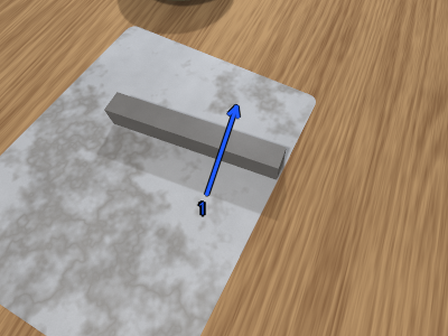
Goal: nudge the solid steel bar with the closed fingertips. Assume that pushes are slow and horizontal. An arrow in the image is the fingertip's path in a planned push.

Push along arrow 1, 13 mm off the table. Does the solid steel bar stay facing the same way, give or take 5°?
No.
